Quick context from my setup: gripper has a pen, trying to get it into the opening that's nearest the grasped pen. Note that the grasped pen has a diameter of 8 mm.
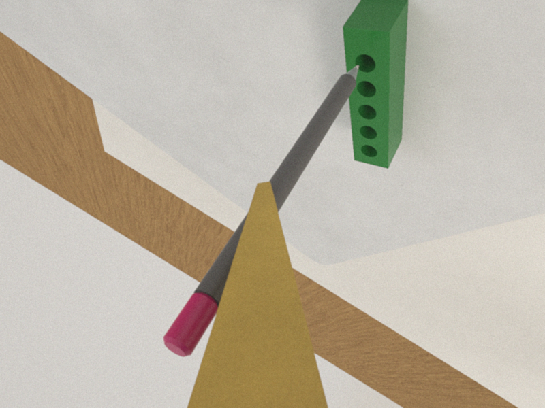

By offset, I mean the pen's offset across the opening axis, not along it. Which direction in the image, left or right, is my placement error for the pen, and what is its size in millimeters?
Left, 2.4 mm
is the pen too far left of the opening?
yes
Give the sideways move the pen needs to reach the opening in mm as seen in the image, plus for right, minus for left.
+2.4 mm
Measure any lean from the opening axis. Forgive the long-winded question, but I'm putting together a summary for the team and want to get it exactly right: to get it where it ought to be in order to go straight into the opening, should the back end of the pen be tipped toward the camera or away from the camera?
Away
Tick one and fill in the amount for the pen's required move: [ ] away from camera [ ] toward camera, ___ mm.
Away from camera, 3.5 mm
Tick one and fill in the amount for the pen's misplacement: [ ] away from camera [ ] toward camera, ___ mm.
Toward camera, 3.5 mm
